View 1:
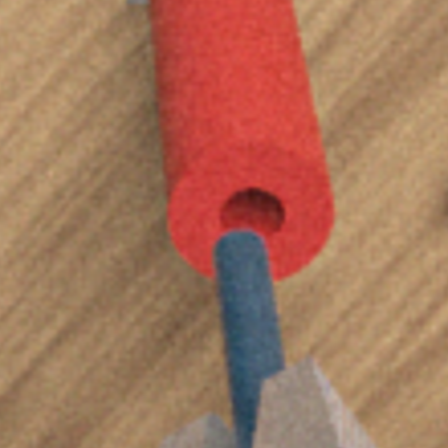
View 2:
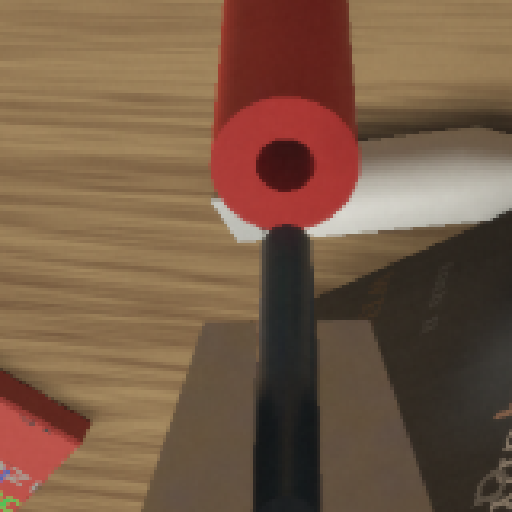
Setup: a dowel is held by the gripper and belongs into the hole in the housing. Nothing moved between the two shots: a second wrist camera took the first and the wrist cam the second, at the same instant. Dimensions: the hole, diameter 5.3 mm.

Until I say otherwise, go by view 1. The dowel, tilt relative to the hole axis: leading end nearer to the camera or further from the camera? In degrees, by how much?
0.0°
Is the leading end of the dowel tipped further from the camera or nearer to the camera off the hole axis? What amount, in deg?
0.0°
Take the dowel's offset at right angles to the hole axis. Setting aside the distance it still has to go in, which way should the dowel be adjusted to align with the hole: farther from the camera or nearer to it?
Farther
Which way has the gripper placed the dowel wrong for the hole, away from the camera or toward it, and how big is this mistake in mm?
Toward the camera, 2.5 mm.
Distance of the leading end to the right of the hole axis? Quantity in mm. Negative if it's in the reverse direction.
-1.4
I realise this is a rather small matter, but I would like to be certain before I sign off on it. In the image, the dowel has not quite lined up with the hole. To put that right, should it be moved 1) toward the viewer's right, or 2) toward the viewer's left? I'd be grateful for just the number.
1
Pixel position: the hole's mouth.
(252, 216)
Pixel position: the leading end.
(239, 253)
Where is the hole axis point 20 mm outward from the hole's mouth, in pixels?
(273, 360)
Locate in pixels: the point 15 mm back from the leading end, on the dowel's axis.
(255, 367)
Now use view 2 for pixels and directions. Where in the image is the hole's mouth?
(285, 165)
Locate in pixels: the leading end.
(286, 246)
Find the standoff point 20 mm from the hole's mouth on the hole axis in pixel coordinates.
(285, 287)
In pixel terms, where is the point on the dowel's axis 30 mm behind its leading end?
(286, 471)
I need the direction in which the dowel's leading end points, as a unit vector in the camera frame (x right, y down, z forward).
[-0.02, -0.30, 0.95]
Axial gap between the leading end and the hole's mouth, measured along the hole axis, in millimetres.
9.0 mm
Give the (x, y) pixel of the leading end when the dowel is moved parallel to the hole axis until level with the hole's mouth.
(286, 194)
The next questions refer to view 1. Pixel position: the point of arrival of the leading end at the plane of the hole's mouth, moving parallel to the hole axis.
(231, 191)
